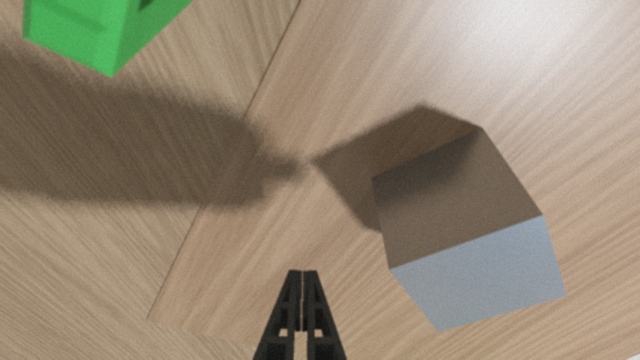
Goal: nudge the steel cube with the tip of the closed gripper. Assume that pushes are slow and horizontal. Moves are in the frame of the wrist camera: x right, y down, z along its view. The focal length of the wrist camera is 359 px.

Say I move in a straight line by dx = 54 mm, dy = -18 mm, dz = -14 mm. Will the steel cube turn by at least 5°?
Yes

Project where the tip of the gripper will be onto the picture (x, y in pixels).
(462, 234)

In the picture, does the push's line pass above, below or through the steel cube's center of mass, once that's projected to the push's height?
Above it
